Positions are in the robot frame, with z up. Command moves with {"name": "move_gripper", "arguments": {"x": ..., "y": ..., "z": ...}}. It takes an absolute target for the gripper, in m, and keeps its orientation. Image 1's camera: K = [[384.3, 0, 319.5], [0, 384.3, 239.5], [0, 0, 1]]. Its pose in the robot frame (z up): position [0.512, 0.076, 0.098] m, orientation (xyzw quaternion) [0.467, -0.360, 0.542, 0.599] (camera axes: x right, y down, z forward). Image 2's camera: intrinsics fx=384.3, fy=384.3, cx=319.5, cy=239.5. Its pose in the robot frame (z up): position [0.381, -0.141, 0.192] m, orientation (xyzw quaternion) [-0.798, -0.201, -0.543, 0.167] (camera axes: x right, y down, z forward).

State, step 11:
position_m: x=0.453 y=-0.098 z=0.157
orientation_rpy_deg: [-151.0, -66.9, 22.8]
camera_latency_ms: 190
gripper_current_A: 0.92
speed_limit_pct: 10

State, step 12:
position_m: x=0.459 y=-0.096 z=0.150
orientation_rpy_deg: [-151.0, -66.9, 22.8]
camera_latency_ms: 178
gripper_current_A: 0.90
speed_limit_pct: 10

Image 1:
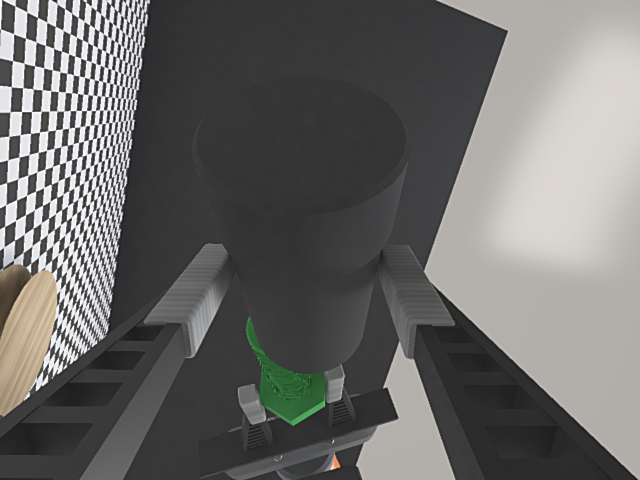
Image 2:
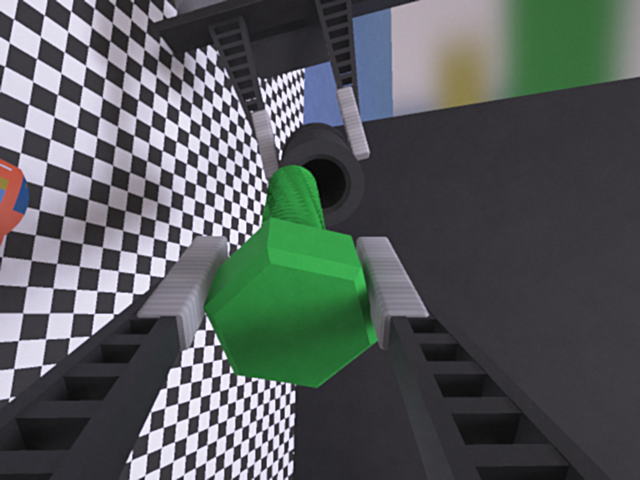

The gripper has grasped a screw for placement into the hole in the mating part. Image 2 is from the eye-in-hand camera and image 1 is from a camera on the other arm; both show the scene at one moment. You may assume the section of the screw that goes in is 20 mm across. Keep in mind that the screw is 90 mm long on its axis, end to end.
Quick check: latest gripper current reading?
0.90 A

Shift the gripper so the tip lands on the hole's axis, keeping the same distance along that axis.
{"name": "move_gripper", "arguments": {"x": 0.462, "y": -0.094, "z": 0.161}}

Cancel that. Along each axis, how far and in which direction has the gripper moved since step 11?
x=0.006 y=0.002 z=-0.007

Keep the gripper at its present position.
{"name": "move_gripper", "arguments": {"x": 0.459, "y": -0.096, "z": 0.150}}
